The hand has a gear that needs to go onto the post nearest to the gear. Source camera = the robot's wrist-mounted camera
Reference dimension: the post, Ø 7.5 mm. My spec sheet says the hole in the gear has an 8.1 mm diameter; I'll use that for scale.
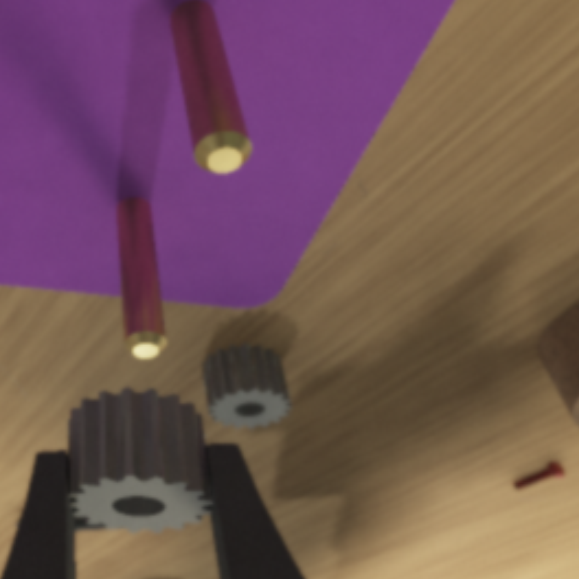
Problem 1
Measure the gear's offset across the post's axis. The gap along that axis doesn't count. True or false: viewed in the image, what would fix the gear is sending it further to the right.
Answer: True
